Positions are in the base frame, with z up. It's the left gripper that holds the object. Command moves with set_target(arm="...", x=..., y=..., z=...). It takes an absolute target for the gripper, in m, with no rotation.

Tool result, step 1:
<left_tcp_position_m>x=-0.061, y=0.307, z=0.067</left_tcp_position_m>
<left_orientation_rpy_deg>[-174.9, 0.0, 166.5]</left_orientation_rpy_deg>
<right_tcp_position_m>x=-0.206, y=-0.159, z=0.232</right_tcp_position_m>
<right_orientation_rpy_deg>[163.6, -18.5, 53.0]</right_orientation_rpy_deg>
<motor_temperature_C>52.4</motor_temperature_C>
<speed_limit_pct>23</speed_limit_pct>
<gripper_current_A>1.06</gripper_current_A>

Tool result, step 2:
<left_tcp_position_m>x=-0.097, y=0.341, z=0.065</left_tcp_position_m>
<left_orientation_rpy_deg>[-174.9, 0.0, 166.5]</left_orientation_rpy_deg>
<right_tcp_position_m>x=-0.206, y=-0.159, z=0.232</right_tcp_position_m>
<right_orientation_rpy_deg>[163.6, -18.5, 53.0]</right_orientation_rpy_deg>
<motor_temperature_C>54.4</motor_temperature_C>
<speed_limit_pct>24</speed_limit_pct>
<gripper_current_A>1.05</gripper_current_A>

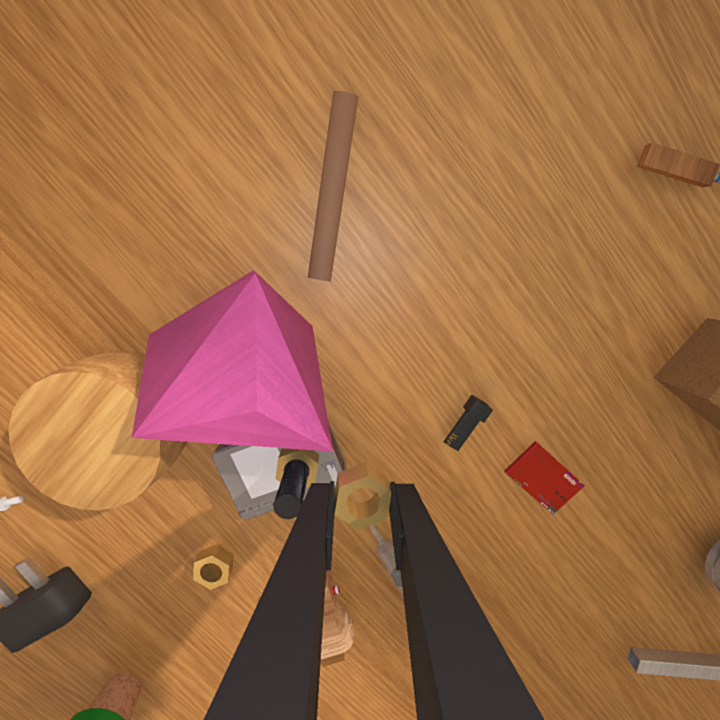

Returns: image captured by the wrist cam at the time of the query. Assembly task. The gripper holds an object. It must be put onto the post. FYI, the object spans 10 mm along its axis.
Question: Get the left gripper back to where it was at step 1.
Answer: set_target(arm="left", x=-0.061, y=0.307, z=0.067)
